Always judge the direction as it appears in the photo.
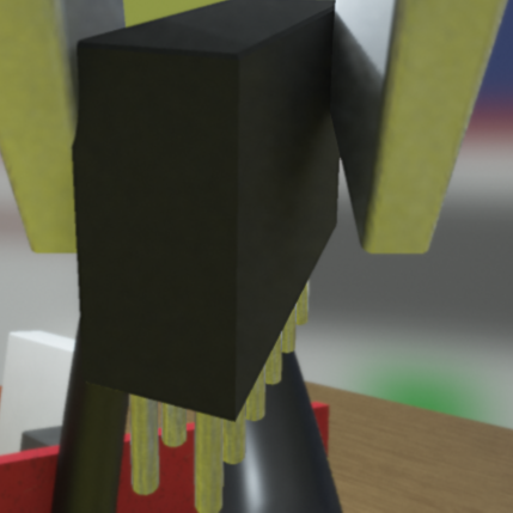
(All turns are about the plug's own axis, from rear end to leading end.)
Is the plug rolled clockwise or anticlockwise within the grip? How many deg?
clockwise, 20.3 deg
